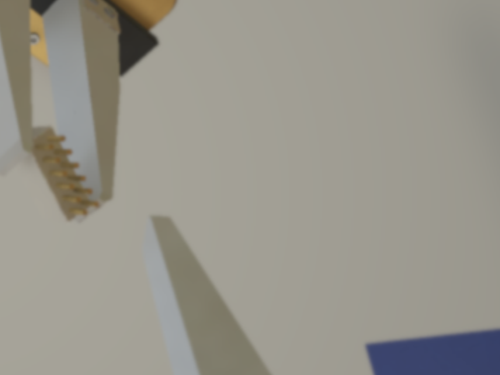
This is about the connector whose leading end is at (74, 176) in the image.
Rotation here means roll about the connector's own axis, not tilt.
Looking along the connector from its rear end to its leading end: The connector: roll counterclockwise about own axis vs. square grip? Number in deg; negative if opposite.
30

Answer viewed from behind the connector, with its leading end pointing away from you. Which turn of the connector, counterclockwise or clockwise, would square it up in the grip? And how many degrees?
30° clockwise
